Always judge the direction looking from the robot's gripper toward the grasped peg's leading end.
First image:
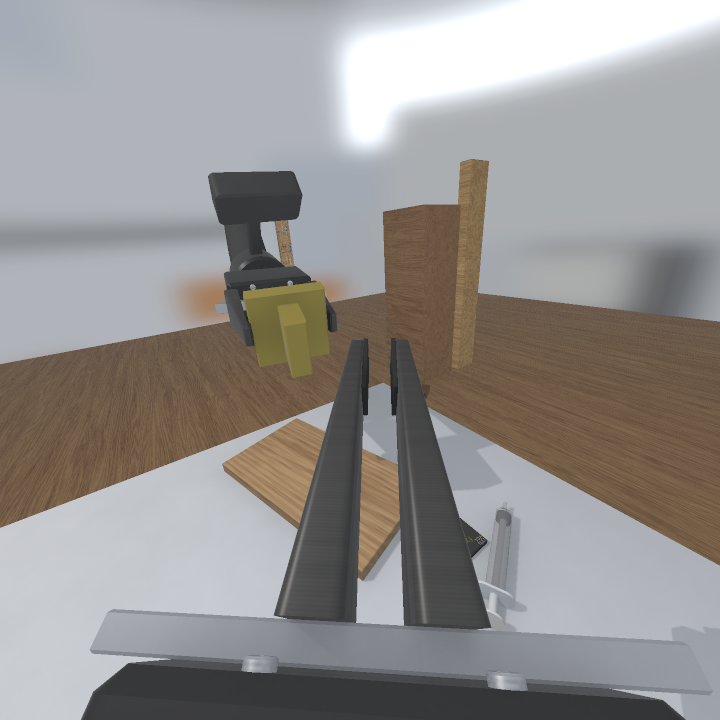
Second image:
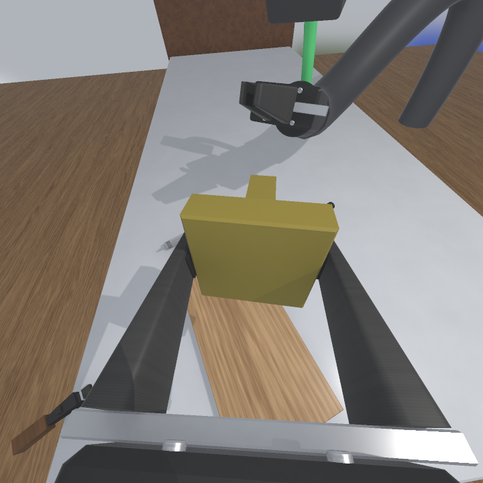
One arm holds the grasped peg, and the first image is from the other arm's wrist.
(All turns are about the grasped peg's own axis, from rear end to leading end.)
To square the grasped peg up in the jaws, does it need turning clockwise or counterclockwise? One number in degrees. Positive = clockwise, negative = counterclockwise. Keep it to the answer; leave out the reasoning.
-3
